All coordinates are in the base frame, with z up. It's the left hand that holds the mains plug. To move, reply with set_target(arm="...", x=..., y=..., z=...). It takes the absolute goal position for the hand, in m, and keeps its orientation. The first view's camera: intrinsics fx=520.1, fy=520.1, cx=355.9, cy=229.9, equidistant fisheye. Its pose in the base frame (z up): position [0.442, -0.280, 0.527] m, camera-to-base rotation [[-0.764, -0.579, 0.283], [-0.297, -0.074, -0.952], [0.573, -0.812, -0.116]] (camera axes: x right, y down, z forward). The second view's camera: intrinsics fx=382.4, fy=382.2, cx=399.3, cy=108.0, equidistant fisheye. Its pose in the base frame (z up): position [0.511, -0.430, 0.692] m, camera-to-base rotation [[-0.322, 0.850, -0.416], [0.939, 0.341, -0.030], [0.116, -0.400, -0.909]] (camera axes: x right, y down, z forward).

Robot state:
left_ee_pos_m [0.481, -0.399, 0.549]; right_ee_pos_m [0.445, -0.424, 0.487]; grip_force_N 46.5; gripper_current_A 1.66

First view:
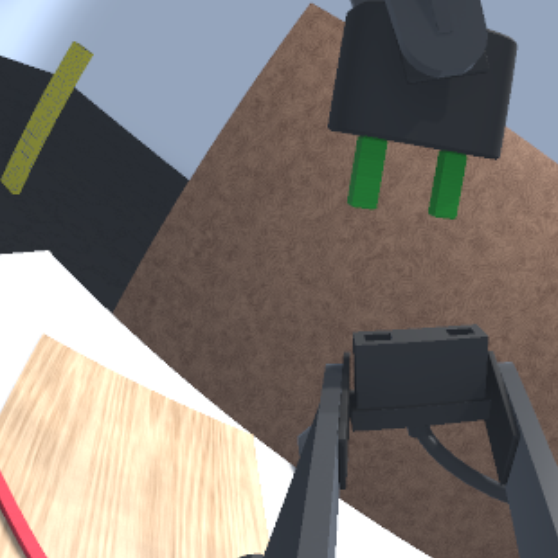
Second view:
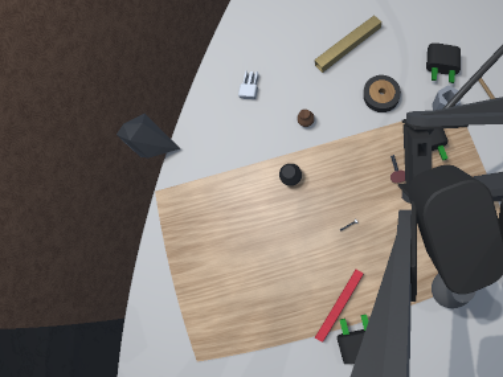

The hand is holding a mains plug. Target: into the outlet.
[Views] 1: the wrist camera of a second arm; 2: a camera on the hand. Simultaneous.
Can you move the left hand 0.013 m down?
set_target(arm="left", x=0.481, y=-0.399, z=0.536)
